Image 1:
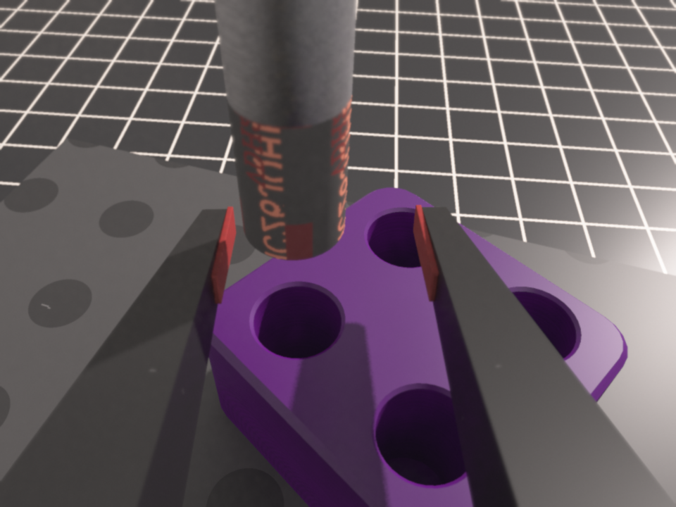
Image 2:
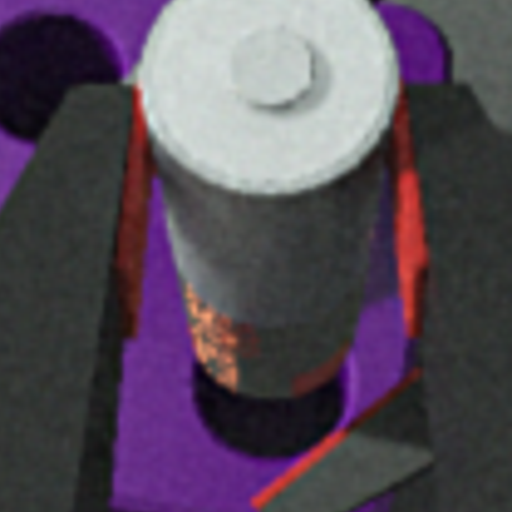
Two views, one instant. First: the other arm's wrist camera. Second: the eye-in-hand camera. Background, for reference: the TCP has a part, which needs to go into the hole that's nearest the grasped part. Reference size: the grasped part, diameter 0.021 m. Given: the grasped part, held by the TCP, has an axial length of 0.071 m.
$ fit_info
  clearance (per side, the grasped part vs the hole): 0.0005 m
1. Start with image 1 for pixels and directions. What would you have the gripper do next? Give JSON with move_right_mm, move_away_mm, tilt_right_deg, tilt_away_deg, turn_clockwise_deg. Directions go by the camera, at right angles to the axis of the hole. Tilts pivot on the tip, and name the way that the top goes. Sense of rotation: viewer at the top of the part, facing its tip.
{"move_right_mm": 0.0, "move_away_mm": 0.0, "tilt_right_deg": 0, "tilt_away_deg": 0, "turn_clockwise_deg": 0}
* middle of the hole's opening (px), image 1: [297, 318]
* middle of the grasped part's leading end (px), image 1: [294, 224]
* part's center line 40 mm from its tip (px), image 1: [287, 43]
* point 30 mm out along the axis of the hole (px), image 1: [294, 234]
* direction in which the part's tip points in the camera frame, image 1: [-0.02, 0.68, 0.73]
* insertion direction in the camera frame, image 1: [-0.02, 0.68, 0.73]
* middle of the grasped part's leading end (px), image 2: [273, 315]
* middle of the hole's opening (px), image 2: [273, 381]
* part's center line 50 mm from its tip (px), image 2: [271, 163]
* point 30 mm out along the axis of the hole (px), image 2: [273, 322]
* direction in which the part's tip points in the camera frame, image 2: [0.00, 0.35, 0.94]
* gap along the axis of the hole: 33 mm
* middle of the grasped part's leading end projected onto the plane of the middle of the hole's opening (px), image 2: [273, 381]
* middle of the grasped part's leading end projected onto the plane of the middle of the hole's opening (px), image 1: [297, 318]
